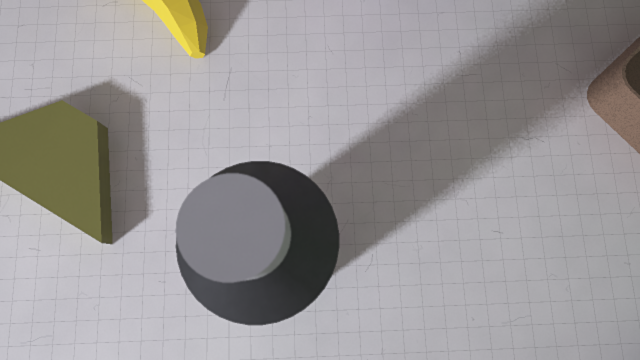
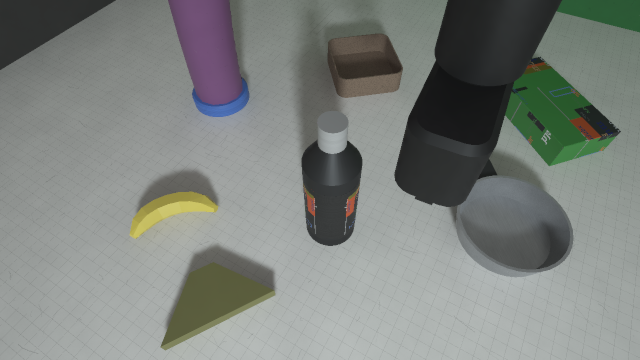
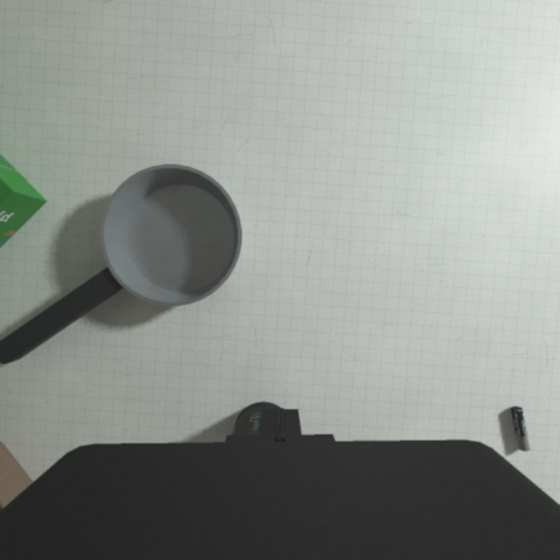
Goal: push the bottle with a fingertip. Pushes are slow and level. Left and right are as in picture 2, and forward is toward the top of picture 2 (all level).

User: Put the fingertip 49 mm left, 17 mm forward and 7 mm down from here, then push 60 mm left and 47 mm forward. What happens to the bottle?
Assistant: It starts to tip over.
